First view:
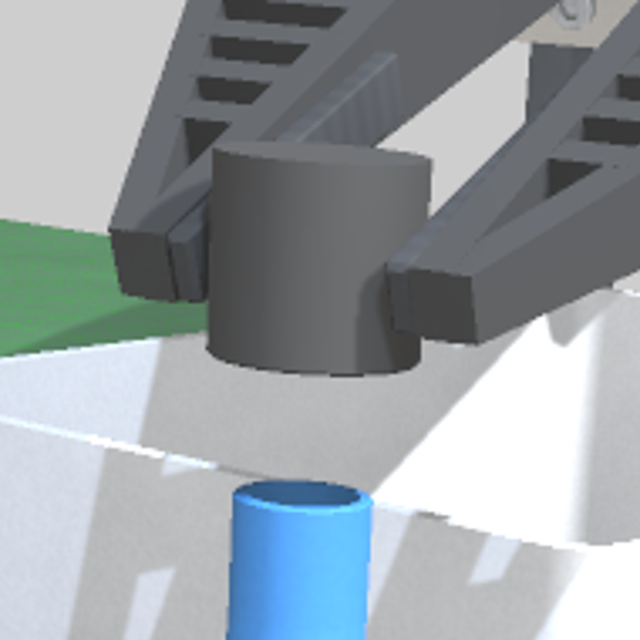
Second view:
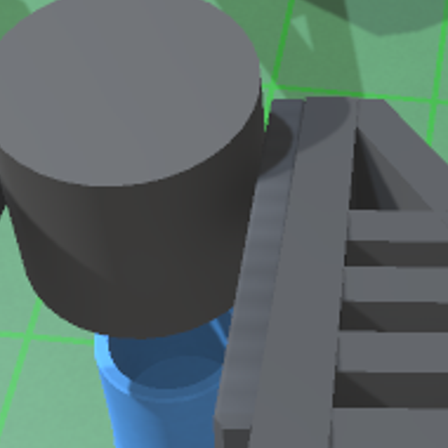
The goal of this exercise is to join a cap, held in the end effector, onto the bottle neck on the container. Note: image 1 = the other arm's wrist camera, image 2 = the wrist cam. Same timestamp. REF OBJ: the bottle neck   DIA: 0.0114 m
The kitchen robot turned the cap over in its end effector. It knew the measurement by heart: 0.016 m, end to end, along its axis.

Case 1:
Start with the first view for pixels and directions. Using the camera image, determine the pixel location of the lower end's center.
(313, 358)
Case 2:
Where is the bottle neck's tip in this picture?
(303, 494)
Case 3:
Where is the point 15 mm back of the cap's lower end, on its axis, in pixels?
(322, 162)
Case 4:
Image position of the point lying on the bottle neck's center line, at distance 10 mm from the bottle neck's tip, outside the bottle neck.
(309, 370)
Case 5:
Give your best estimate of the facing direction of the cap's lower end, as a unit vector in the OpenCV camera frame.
[-0.06, 0.93, 0.35]
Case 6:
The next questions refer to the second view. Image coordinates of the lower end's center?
(149, 240)
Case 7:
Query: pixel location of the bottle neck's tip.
(171, 336)
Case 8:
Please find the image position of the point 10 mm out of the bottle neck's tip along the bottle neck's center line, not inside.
(157, 252)
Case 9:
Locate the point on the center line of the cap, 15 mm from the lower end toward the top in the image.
(122, 88)
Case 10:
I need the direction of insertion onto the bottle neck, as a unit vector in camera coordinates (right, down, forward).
[-0.05, 0.63, 0.78]
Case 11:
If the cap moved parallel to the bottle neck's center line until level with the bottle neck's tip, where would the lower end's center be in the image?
(165, 332)
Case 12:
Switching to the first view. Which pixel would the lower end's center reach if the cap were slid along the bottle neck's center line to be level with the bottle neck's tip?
(306, 495)
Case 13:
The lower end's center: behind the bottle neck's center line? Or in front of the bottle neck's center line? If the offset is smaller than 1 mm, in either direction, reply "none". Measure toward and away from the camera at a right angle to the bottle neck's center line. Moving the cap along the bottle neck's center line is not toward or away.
none
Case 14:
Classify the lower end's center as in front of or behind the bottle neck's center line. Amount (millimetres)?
In front, 0.5 mm
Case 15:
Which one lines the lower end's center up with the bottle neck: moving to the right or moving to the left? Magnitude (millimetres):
Left, 0.3 mm
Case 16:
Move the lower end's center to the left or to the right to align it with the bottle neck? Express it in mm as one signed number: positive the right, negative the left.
-0.3
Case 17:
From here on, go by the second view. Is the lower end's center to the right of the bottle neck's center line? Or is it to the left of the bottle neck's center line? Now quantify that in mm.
Left, 0.4 mm
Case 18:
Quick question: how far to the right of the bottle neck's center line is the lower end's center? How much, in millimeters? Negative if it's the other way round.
-0.4
